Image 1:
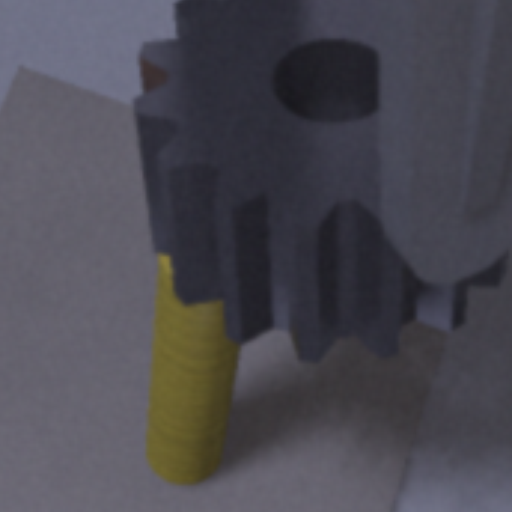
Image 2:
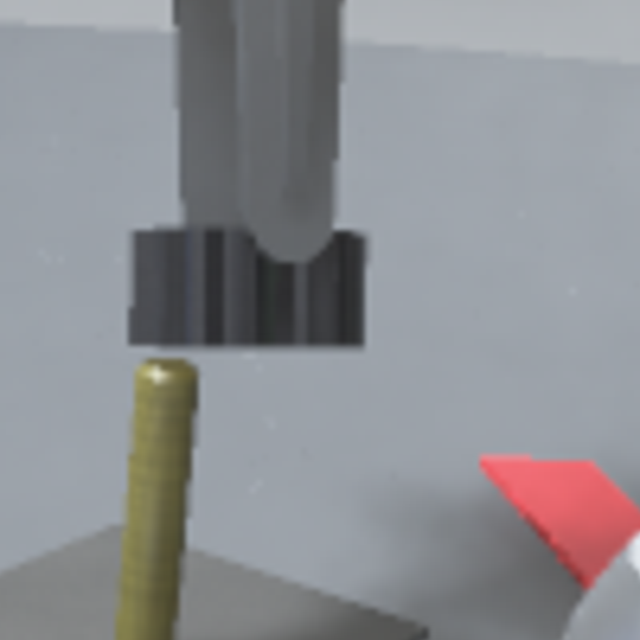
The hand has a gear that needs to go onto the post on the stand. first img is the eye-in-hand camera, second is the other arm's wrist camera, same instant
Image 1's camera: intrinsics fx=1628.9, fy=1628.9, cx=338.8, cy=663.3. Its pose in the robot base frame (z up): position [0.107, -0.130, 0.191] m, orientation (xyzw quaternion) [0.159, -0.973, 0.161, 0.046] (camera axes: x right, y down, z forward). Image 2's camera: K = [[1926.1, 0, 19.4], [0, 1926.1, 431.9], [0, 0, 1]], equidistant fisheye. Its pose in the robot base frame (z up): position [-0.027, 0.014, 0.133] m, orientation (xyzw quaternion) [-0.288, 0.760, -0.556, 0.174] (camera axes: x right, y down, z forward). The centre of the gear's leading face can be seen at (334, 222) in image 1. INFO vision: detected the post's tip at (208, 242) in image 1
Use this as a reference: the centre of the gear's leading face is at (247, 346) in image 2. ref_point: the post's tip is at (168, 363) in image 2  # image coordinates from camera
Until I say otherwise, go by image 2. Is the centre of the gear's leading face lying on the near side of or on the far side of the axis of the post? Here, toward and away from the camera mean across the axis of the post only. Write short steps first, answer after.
Image 2: bottom at (247, 346), post at (168, 363)
Image 1: bottom at (334, 222), post at (208, 242)
Let g be the gap along the axis, d the offset away from image 2's camera, and s the offset to the right in image 2
s ≈ 11.4 mm
In image 2 it looks 3.6 mm out along the axis: 0.96 g + 0.28 d - 0.01 s = 3.6
In image 1 it looks 3.6 mm out along the axis: 0.53 g + 0.8 d + 0.29 s = 3.6
Solving: g = 4.7 mm, d = -2.7 mm
Answer: near side

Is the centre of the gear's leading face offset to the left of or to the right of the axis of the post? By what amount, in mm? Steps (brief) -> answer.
Bottom at (247, 346), post at (168, 363)
Gap along the axis ≈ 4.6 mm
Pushed straight on, it lands at (244, 375)
Its miss has a component of 76.6 px right
Scale that way ≈ 6.72 px/mm
Offset = 76.6 / 6.72 = 11.4 mm
Answer: right, 11.4 mm

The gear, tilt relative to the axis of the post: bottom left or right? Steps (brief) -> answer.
Bottom at (247, 346)
10 mm back along its center line: (248, 278)
If it were straight, that would be at (253, 280)
The difference has a component of 5.2 px left
At about 6.82 px/mm, that's 5.2 / 6.82 = 0.8 mm
Its upper end leans asin(0.8 / 10) = 5° that way, so its bottom points right
Answer: right

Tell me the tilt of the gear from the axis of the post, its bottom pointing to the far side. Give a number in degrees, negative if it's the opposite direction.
-14
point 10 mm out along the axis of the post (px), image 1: (215, 183)
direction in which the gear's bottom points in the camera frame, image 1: [0.00, 0.50, 0.87]
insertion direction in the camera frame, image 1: [-0.14, 0.30, 0.94]
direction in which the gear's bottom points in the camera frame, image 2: [-0.01, 1.00, 0.07]
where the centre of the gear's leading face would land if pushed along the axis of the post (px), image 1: (327, 248)
